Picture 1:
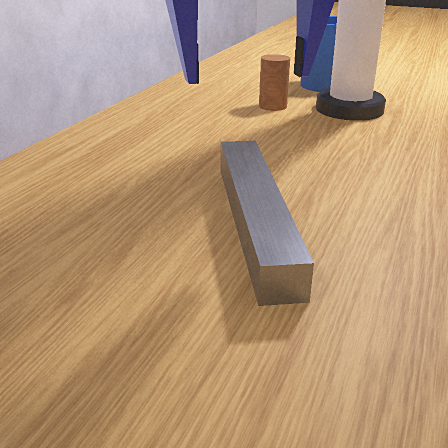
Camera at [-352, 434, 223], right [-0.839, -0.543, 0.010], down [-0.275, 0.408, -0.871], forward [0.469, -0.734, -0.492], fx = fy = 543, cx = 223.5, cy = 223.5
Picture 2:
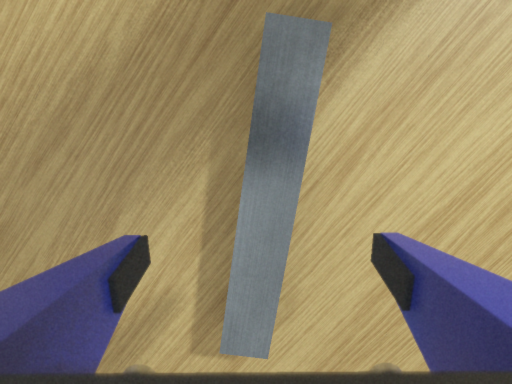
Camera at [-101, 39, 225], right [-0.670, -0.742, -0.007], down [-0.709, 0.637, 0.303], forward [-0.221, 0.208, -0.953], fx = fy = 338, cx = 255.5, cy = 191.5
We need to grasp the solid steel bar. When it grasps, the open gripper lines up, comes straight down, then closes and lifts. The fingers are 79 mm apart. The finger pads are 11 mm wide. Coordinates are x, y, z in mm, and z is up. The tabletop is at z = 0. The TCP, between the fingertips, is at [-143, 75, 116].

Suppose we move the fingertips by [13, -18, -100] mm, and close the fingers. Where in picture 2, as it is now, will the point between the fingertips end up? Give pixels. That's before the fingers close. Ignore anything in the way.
[266, 141]

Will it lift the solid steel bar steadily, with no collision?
No
